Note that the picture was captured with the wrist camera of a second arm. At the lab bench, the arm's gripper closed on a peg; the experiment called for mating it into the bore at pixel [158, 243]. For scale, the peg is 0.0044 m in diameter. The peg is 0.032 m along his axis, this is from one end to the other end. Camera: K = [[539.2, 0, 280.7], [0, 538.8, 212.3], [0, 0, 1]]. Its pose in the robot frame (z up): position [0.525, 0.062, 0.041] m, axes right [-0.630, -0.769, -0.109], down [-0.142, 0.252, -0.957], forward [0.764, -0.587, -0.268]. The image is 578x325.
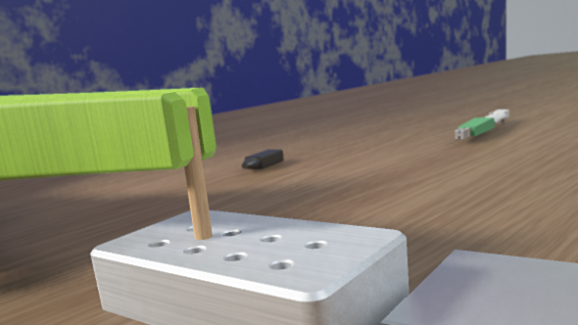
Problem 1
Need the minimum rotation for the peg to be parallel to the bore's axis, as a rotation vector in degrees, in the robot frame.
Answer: [0, 1, 0]
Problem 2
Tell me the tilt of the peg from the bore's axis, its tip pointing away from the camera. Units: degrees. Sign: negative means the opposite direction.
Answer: 1
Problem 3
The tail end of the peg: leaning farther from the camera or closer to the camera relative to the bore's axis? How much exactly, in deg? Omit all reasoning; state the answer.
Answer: closer, 1°
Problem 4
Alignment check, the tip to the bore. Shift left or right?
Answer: left
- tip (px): (203, 237)
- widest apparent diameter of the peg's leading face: 18 px
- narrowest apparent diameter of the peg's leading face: 5 px
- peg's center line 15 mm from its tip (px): (195, 177)
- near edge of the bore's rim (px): (159, 246)
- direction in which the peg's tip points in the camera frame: [0.10, 0.96, 0.28]
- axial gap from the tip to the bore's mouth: 0.0002 m
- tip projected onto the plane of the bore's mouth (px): (203, 237)
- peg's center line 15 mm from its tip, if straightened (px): (194, 177)
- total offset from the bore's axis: 0.0110 m
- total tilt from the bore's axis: 1°
